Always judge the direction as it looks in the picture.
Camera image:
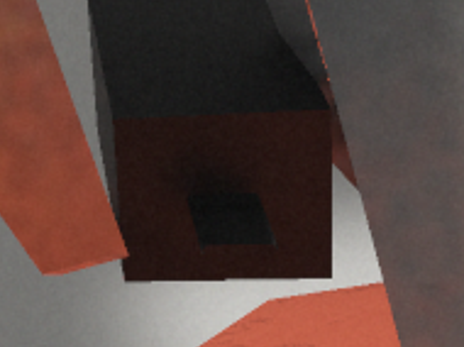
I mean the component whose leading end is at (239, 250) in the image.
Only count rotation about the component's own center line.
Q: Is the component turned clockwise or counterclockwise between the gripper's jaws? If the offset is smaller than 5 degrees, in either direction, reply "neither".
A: Clockwise
